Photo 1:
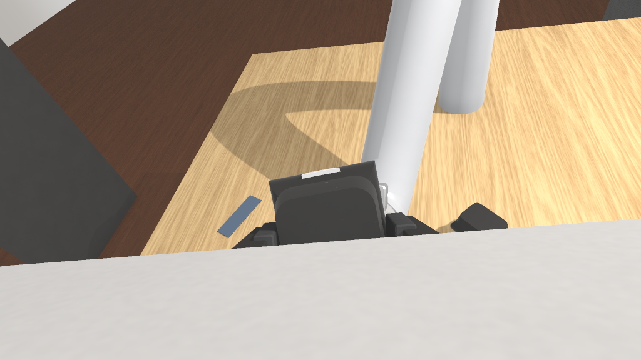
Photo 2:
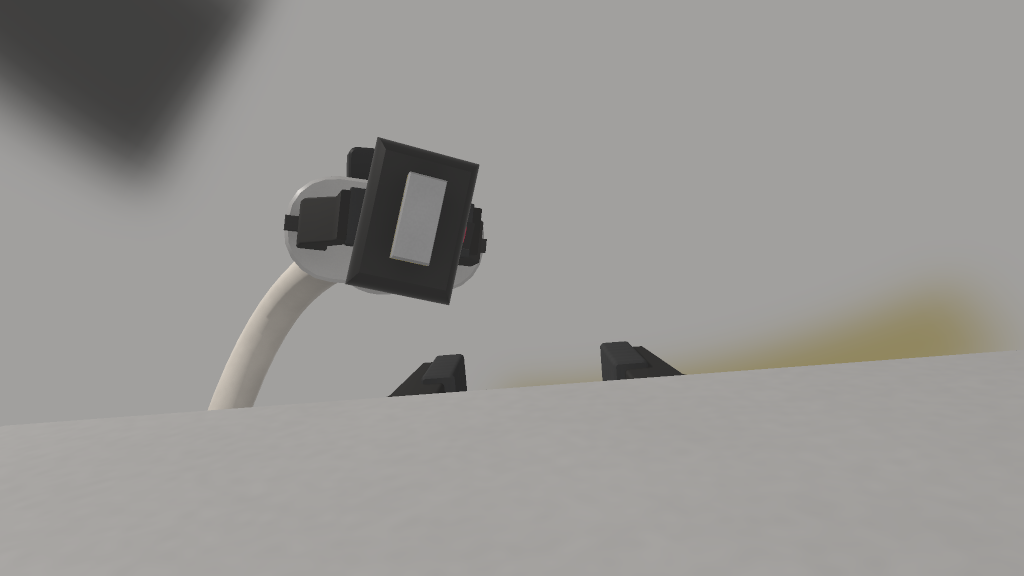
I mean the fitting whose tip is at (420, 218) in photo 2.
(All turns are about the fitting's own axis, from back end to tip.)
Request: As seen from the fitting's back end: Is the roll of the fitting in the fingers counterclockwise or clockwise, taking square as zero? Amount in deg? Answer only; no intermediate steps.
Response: counterclockwise, 6°
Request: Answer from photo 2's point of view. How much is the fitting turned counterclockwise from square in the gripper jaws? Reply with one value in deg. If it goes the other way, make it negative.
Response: -6
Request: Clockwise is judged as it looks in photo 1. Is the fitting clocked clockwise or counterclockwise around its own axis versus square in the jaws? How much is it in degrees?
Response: counterclockwise, 6°
